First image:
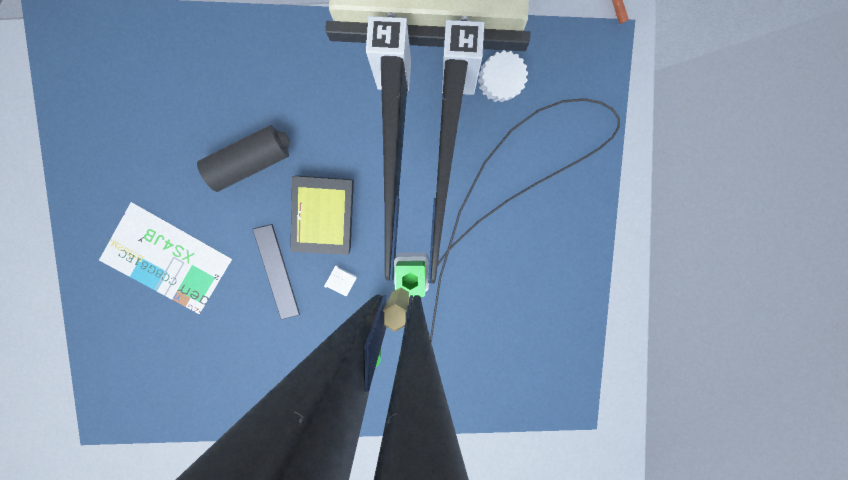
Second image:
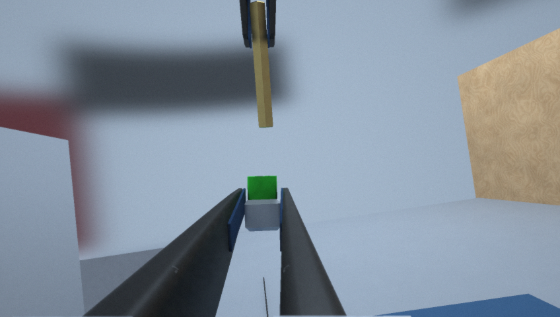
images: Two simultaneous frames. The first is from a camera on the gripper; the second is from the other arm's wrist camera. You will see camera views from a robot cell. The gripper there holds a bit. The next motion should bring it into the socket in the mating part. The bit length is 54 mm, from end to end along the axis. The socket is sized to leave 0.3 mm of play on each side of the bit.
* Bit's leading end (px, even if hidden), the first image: (400, 296)
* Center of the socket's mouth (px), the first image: (410, 281)
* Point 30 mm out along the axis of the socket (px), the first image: (406, 302)
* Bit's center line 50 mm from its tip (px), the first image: (395, 315)
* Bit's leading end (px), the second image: (266, 127)
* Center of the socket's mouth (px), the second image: (262, 176)
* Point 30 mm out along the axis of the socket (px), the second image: (260, 112)
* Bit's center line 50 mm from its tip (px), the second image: (257, 14)
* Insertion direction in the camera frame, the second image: [0.03, 1.00, -0.05]
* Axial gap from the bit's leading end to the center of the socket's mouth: 22.8 mm
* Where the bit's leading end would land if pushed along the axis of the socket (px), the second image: (267, 175)
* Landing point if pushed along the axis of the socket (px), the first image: (404, 281)
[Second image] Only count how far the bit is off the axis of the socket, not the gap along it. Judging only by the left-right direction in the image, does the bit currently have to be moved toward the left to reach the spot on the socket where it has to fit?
Yes
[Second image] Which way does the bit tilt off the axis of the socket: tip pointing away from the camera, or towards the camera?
Away
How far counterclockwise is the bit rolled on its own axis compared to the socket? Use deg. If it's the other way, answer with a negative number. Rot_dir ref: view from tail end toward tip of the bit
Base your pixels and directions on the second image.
-1.1
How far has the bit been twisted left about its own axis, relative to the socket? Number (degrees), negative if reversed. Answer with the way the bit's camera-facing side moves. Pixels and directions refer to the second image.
1.1
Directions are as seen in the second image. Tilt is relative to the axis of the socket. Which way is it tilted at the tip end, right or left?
right
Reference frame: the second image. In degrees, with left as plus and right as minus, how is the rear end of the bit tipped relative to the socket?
+2.6°
